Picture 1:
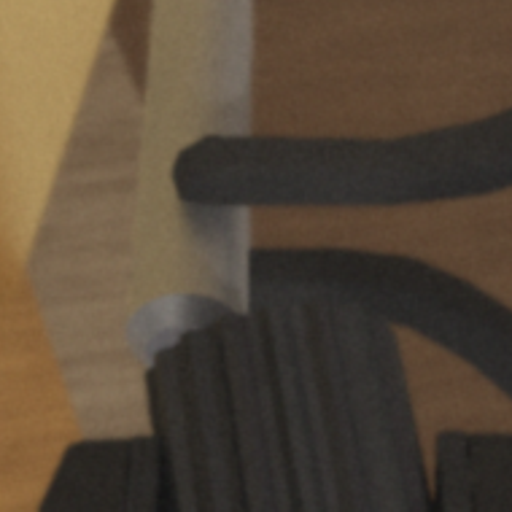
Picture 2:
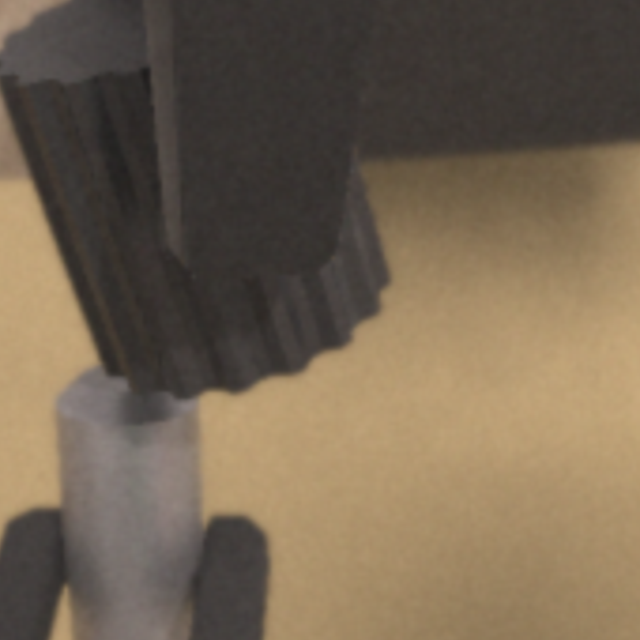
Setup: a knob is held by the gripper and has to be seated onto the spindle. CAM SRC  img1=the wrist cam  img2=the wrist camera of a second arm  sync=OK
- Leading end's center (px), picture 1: (270, 357)
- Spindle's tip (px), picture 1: (185, 352)
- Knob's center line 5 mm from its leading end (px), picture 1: (283, 429)
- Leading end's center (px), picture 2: (242, 309)
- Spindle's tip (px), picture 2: (125, 376)
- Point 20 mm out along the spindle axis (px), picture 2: (115, 48)
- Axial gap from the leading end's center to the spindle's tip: 5.5 mm
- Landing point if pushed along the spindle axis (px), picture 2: (244, 401)
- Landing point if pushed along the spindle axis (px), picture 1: (270, 295)
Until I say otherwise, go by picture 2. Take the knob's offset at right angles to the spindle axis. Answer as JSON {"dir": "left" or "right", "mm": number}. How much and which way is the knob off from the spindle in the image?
{"dir": "right", "mm": 7.0}
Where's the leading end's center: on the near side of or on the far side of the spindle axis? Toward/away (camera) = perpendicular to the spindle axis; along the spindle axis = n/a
Near side
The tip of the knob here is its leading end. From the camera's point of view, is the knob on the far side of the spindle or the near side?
The near side
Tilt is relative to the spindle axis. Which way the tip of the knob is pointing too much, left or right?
It points too much to the right.
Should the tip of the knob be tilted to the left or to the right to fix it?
The tip should be tilted to the left.
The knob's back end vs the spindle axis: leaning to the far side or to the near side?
Near side
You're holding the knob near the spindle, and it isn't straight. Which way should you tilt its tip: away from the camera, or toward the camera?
toward
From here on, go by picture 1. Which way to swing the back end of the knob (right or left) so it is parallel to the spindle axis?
Left
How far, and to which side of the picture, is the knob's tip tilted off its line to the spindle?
10.2° to the left
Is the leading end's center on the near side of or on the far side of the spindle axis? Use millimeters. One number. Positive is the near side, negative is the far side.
+6.2
